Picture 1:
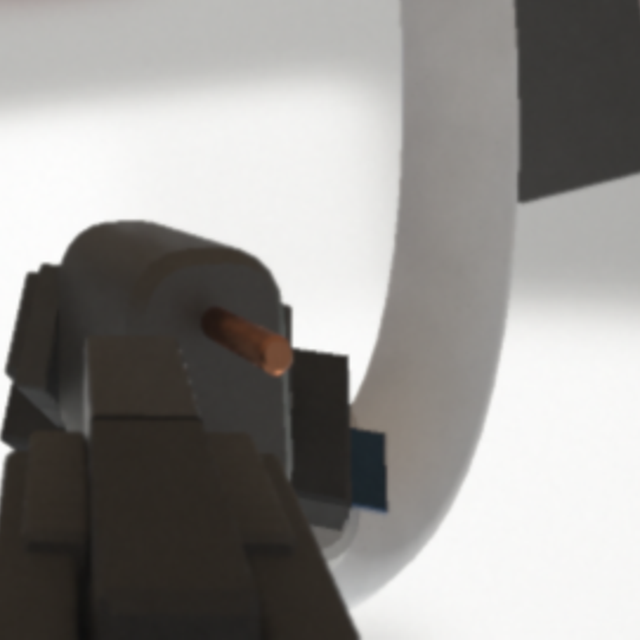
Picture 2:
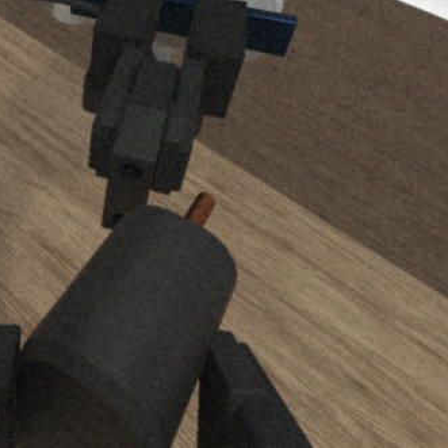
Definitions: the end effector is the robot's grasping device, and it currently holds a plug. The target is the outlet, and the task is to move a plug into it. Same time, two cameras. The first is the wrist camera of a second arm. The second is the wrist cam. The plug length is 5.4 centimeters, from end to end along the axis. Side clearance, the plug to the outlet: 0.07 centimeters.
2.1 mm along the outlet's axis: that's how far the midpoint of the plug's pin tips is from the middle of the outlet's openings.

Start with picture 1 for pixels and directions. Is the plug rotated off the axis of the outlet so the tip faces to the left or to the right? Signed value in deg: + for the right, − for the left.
+18
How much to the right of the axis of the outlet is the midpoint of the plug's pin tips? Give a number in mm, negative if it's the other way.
+17.4
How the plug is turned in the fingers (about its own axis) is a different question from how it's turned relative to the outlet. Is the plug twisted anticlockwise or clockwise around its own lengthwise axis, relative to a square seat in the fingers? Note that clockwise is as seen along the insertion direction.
Clockwise
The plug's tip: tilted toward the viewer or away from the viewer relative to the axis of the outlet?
Toward
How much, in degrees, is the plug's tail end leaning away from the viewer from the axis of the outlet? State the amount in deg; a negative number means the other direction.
+3
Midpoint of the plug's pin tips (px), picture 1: (282, 443)
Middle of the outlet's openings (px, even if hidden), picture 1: (129, 465)
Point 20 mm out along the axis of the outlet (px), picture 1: (118, 381)
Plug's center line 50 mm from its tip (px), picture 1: (128, 335)
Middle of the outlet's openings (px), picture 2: (125, 197)
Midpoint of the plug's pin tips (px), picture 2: (196, 228)
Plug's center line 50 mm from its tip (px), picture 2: (84, 426)
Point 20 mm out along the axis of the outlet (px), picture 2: (105, 270)
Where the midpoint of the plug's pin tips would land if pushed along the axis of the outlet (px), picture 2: (197, 221)
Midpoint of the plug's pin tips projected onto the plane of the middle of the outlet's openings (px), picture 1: (287, 453)
